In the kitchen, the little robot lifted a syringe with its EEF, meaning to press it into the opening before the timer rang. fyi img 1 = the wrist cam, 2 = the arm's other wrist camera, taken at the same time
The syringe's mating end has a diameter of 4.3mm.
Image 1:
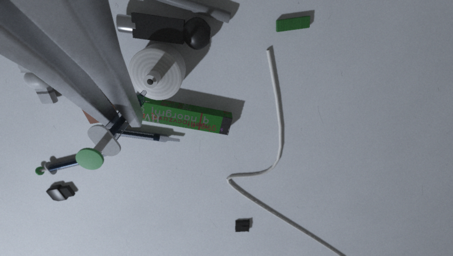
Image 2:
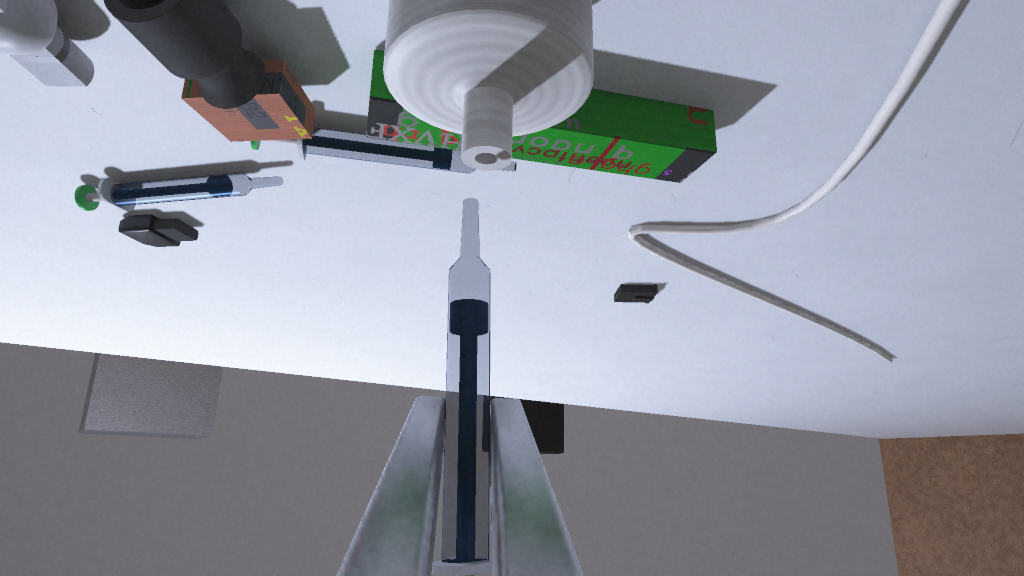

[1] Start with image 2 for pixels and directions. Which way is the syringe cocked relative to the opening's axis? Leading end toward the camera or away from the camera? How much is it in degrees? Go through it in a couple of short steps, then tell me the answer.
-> If it were straight, the syringe would be seen about 66° from end-on
It's seen about 65° from end-on
Its tail end leans 66 - 65 = 1° toward the camera, so its leading end points away from the camera
=> Away, 1°

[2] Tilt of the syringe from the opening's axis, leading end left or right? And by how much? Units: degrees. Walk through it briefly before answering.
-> Leading end at (470, 201)
50 mm back along its center line: (467, 427)
If it were straight, that would be at (461, 428)
The difference has a component of 5.5 px right
At about 4.97 px/mm, that's 5.5 / 4.97 = 1.1 mm
Its tail end leans asin(1.1 / 50) = 1° that way, so its leading end points left
=> Left, 1°

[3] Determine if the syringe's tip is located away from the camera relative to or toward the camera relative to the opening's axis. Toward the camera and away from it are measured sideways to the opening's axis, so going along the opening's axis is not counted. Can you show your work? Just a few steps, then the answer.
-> Image 2: leading end at (470, 201), opening at (486, 158)
Image 1: leading end at (144, 91), opening at (150, 81)
Let g be the gap along the axis, d the offset away from image 2's camera, and s the offset to the right in image 2
s ≈ -3.2 mm
In image 2 it looks 9.6 mm out along the axis: 0.88 g + 0.47 d + 0.01 s = 9.6
In image 1 it looks 2.0 mm across the axis (right is positive): 0.7 d + 0.72 s = 2.0
Solving: g = 7.7 mm, d = 6.1 mm
=> Away
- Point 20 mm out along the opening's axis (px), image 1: (143, 89)
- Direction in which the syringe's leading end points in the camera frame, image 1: [-0.07, -0.47, 0.88]
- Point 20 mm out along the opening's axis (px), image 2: (483, 243)
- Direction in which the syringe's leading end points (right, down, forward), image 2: [-0.01, -0.95, 0.30]
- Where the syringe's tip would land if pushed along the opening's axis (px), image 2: (471, 170)
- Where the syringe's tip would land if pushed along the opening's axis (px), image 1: (147, 88)

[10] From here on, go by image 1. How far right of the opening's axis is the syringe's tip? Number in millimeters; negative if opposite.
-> -3.3

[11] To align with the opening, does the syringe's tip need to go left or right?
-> Right
